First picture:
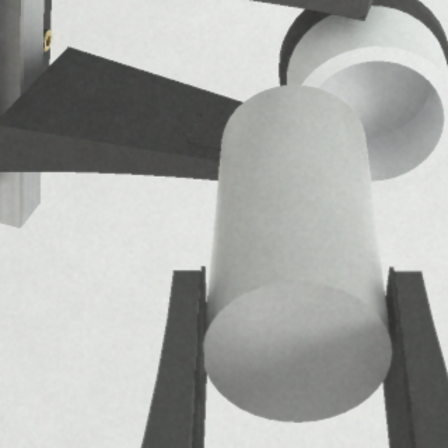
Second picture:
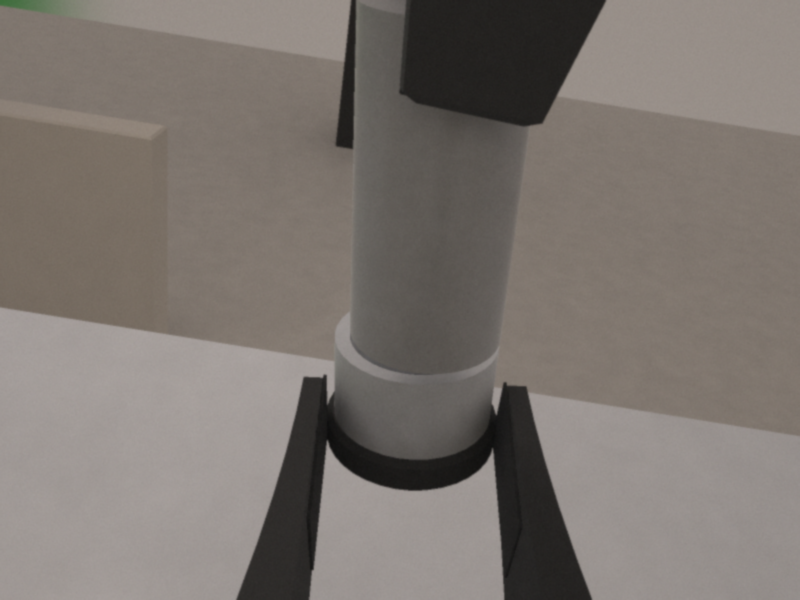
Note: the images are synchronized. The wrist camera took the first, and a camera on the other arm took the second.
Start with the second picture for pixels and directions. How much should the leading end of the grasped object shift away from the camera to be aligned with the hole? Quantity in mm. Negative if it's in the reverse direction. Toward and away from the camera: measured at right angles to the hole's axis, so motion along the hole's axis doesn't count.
15.0
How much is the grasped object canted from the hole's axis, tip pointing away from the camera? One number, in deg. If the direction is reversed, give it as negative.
1
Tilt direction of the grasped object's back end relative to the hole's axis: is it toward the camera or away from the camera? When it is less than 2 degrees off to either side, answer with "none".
none
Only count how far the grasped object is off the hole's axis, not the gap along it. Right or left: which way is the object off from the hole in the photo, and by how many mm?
Right, 1.4 mm
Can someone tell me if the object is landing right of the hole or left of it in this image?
It's landing right of it.
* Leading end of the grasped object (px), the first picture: (294, 148)
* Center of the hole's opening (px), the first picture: (374, 123)
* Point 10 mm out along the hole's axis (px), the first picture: (379, 152)
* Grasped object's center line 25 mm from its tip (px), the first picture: (295, 234)
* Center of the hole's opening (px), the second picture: (417, 336)
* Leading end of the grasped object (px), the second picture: (425, 329)
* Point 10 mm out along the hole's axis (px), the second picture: (420, 290)
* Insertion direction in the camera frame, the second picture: [-0.05, 0.87, 0.49]
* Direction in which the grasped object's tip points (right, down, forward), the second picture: [-0.05, 0.86, 0.51]
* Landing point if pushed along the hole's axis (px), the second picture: (421, 382)
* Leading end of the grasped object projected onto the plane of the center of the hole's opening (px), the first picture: (292, 116)
